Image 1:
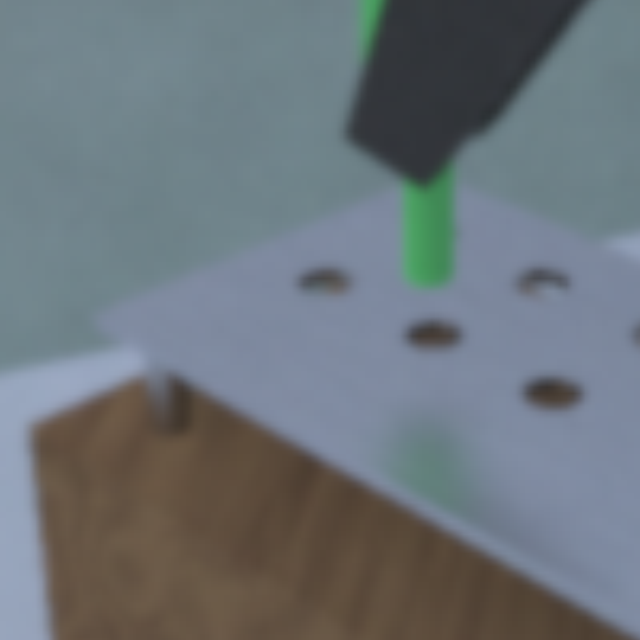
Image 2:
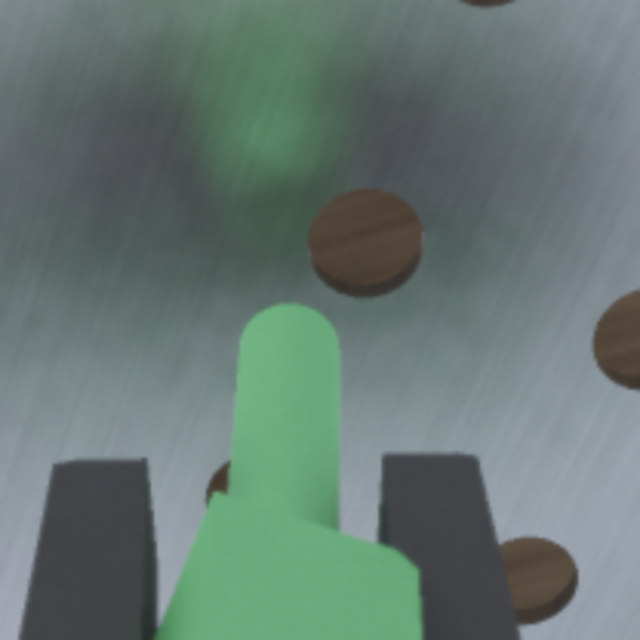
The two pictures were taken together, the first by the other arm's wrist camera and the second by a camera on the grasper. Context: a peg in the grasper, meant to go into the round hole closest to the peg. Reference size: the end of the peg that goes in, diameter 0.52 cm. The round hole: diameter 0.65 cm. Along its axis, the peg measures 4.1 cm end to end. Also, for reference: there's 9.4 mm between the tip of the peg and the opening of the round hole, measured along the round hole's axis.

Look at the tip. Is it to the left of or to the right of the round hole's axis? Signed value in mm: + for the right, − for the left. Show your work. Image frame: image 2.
Tip at (289, 345), round hole at (365, 244)
Gap along the axis ≈ 9.4 mm
Pushed straight in, it lands at (286, 268)
Its miss has a component of 81.2 px to the left
Scale that way ≈ 18.06 px/mm
Offset = 81.2 / 18.06 = 4.5 mm
Answer: -4.5
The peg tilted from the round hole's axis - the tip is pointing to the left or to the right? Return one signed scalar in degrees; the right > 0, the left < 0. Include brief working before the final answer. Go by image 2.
Tip at (289, 345)
20 mm back along its center line: (281, 553)
If it were straight, that would be at (298, 552)
The difference has a component of 16.8 px to the left
At about 22.6 px/mm, that's 16.8 / 22.6 = 0.7 mm
Its tail end leans asin(0.7 / 20) = 2° that way, so its tip points to the right
Answer: 2
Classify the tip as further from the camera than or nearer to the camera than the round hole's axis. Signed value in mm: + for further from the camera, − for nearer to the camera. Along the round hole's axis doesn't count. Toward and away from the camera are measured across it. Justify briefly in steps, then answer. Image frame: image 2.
Image 2: tip at (289, 345), round hole at (365, 244)
Image 1: tip at (429, 278), round hole at (433, 335)
Let g be the gap along the axis, d the offset away from image 2's camera, and s the offset to the right in image 2
s ≈ -4.5 mm
In image 2 it looks 4.6 mm out along the axis: 0.41 g + 0.91 d + 0.04 s = 4.6
In image 1 it looks 5.9 mm out along the axis: 0.87 g - 0.16 d + 0.46 s = 5.9
Solving: g = 9.4 mm, d = 1.0 mm
Answer: 1.0
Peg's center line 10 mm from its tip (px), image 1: (428, 193)
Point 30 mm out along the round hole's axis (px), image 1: (435, 77)
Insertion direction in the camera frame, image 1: [0.02, 0.86, 0.51]
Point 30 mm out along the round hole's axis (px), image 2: (399, 531)
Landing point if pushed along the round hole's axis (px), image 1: (428, 356)
